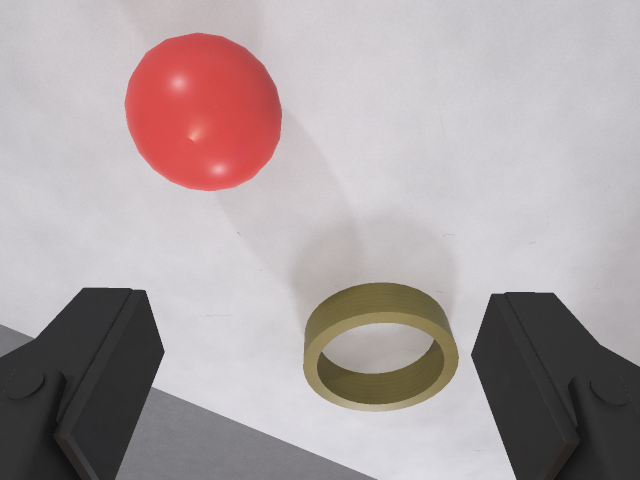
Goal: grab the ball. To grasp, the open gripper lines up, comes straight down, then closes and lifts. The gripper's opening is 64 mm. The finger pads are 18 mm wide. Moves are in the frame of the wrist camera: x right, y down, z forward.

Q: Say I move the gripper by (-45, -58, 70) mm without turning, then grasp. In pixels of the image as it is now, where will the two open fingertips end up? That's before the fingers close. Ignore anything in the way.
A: (109, 125) and (283, 127)

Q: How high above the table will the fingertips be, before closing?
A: 35 mm

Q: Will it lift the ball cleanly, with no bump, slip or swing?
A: Yes

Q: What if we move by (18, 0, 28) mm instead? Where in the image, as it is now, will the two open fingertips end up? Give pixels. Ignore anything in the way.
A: (265, 301) and (506, 303)

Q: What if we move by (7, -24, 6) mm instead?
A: (199, 201) and (500, 204)
